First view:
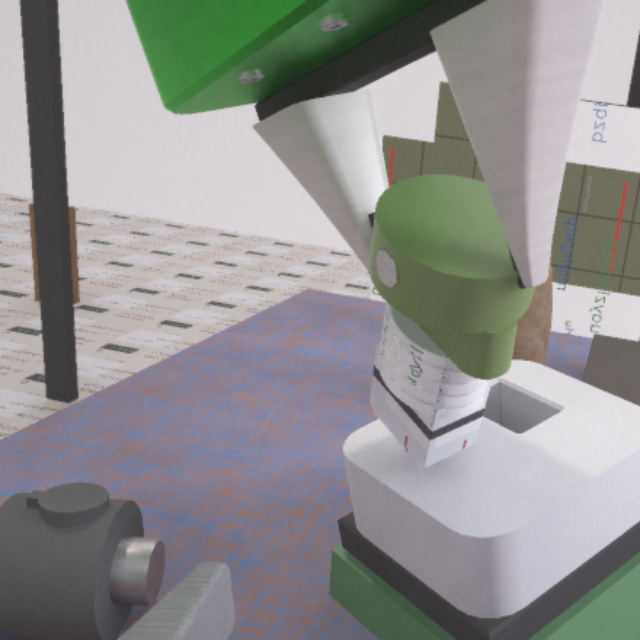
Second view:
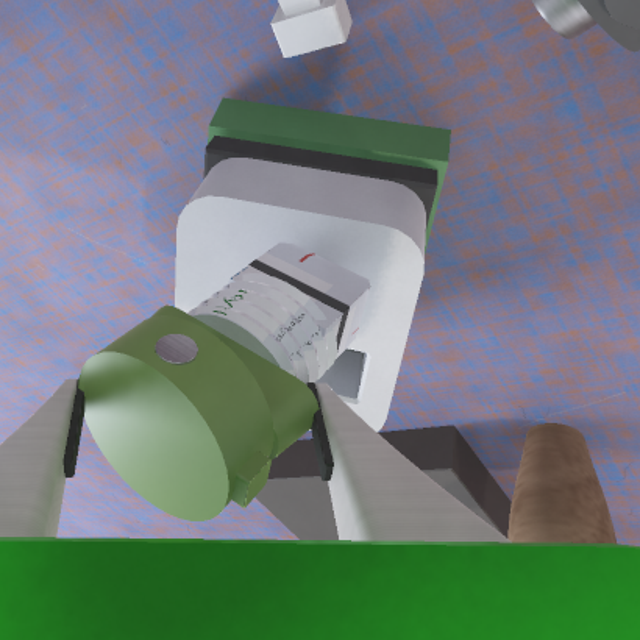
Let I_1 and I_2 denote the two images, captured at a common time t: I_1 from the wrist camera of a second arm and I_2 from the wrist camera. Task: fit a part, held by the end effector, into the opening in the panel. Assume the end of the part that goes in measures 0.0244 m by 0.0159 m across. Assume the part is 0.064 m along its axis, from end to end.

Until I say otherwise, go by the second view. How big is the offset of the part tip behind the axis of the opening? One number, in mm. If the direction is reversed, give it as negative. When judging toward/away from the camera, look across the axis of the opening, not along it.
-32.4
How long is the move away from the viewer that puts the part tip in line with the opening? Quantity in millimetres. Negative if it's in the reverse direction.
32.4
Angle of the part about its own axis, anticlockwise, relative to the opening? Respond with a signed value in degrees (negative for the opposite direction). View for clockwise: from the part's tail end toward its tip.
-3
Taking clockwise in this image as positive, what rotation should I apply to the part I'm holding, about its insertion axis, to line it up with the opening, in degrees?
-3°
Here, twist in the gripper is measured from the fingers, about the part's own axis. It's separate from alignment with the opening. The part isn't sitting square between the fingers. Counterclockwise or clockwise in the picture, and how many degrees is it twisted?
Clockwise, 4°
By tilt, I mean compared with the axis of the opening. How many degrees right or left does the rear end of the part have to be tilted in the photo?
21° right.
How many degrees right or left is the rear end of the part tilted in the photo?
21° left.
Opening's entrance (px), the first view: (508, 404)
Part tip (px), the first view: (419, 431)
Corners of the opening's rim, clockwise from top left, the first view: (457, 400), (499, 379), (562, 408), (519, 432)
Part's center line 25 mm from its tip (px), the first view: (434, 361)
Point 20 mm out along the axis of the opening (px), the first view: (506, 341)
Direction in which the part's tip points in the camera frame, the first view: [-0.20, 0.69, 0.70]
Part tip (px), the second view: (324, 283)
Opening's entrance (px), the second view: (314, 368)
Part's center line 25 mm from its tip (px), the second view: (267, 333)
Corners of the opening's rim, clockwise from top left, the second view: (272, 334), (367, 355), (356, 401), (266, 380)
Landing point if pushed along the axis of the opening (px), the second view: (328, 269)
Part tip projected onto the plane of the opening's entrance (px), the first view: (422, 452)
